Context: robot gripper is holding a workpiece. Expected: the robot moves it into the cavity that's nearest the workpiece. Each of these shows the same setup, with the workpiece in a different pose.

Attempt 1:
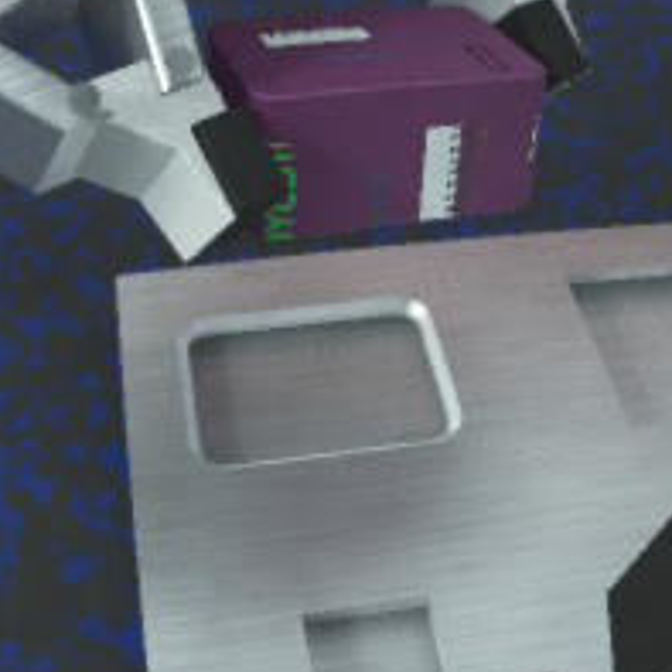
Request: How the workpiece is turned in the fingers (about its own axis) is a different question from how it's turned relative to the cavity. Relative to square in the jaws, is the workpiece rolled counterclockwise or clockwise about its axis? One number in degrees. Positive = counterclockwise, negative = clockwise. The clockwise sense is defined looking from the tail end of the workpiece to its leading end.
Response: -19

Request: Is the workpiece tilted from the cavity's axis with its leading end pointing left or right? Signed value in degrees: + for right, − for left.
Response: 0

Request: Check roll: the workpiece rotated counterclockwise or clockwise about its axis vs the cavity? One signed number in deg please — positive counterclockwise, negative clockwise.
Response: +8
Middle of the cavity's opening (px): (316,377)

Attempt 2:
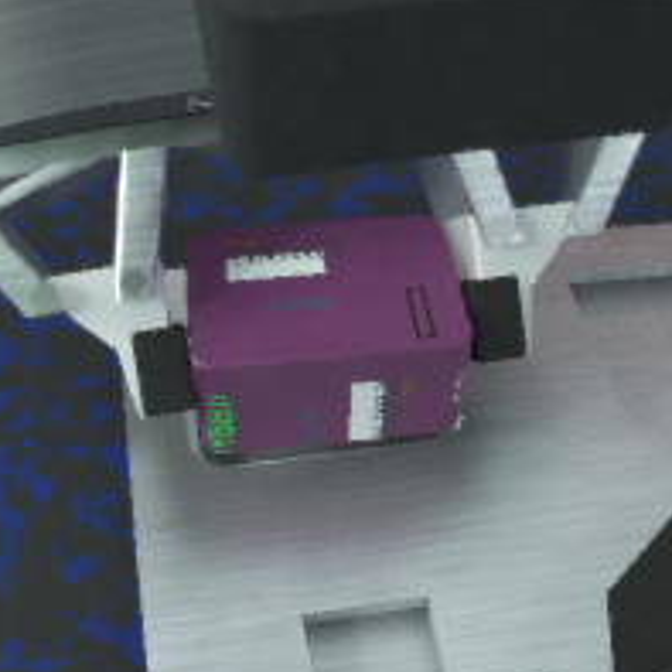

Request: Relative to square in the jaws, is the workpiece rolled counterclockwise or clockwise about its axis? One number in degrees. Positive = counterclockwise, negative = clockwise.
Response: -5

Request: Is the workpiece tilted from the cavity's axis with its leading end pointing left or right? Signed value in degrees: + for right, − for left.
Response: +1

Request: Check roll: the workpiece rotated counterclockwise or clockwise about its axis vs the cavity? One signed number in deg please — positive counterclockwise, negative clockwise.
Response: -3
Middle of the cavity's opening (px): (316,377)
